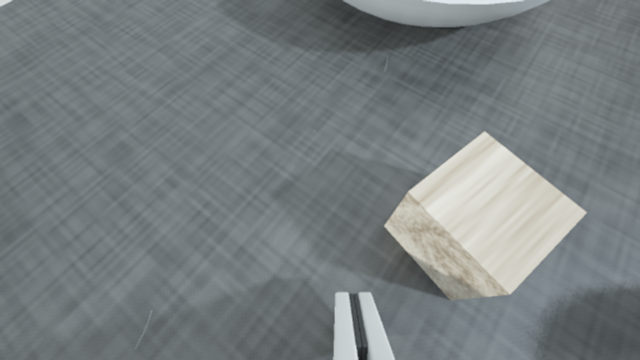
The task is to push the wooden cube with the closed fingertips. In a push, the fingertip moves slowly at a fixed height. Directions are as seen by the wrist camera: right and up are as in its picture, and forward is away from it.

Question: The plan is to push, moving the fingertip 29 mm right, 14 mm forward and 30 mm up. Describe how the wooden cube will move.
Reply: It slides, and turns clockwise by about 25° (seen from above).

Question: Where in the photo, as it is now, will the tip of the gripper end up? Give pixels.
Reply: [423, 224]

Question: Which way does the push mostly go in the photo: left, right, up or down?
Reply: up

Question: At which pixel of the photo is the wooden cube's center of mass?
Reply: [466, 220]

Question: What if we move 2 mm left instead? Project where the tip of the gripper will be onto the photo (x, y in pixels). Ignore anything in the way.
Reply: [347, 319]

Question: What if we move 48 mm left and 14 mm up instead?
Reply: [208, 277]
